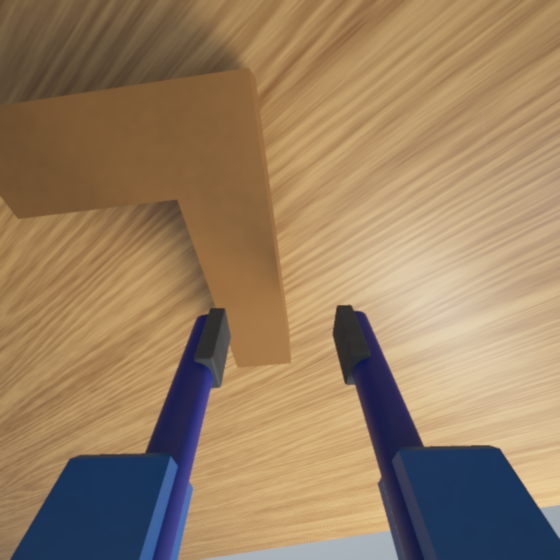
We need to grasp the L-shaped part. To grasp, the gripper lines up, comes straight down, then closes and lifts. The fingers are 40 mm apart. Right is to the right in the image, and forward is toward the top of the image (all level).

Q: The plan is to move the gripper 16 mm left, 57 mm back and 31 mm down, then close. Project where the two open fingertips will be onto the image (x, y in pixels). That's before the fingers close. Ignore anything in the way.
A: [221, 352] and [286, 350]

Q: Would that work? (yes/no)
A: no
